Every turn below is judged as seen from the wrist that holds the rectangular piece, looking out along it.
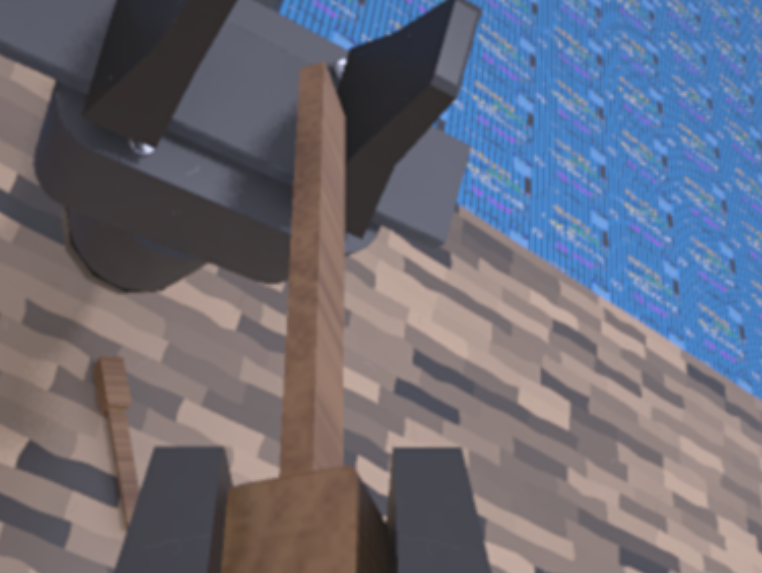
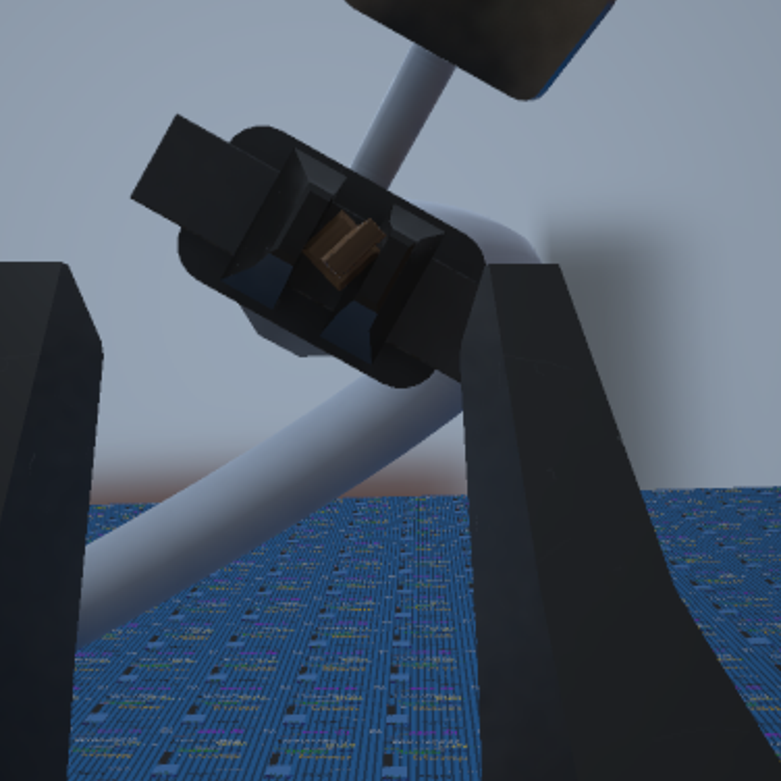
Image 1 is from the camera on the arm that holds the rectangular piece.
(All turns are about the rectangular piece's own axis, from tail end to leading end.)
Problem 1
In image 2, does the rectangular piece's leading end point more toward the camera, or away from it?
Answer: Toward
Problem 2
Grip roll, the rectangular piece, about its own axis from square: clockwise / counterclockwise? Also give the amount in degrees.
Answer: Counterclockwise, 18°
